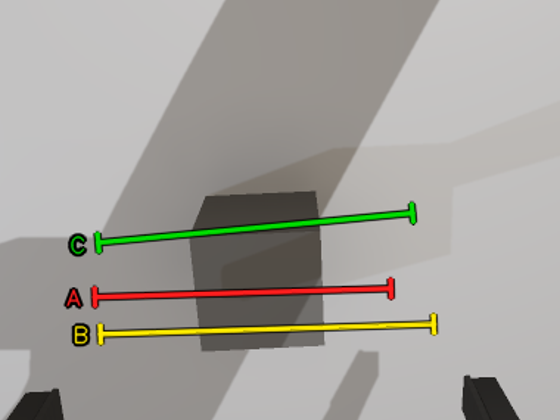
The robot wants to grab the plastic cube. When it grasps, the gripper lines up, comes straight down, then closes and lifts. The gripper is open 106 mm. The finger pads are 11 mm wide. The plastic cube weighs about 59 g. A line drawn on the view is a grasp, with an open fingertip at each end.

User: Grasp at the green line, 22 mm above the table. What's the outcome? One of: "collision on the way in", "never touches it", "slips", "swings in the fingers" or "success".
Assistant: success
